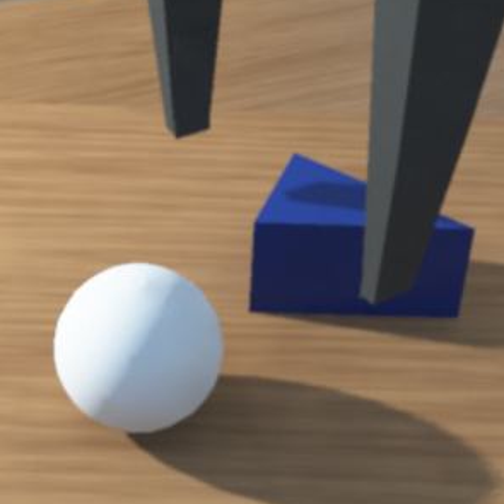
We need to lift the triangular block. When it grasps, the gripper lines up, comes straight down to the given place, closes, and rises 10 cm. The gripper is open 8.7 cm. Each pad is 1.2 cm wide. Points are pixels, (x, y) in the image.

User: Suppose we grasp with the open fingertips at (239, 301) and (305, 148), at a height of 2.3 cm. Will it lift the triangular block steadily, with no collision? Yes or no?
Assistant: Yes
